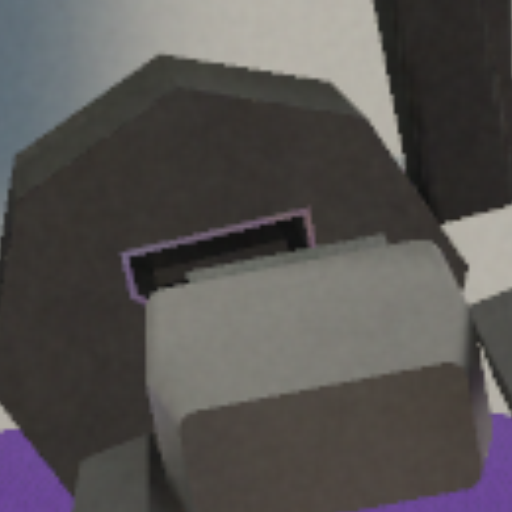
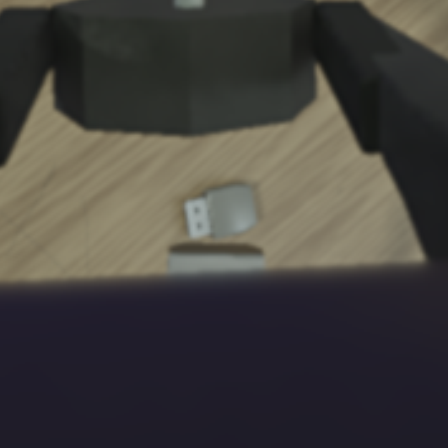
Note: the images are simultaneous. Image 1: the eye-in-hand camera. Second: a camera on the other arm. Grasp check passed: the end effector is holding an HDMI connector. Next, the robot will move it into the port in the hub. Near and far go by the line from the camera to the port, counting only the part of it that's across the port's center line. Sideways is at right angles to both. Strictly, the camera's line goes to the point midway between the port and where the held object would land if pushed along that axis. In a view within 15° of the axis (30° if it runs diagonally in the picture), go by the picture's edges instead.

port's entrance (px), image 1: (222, 265)
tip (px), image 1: (290, 281)
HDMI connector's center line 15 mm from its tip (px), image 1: (310, 362)
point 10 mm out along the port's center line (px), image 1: (239, 303)
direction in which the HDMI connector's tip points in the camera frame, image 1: [-0.05, -0.22, 0.97]
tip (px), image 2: (216, 248)
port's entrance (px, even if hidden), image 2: (191, 111)
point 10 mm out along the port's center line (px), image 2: (192, 176)
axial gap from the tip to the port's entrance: 19.5 mm
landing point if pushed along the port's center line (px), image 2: (214, 116)
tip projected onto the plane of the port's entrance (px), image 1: (251, 211)
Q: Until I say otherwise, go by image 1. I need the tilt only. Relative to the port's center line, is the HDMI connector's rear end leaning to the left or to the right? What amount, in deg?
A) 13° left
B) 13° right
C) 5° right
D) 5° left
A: D
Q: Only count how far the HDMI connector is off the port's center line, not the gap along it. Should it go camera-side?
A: No.
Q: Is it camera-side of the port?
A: Yes.
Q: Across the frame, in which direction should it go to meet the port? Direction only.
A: left
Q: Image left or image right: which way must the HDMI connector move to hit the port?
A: Image left
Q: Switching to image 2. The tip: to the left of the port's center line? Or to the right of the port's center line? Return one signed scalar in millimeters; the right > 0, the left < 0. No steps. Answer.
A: +3.4
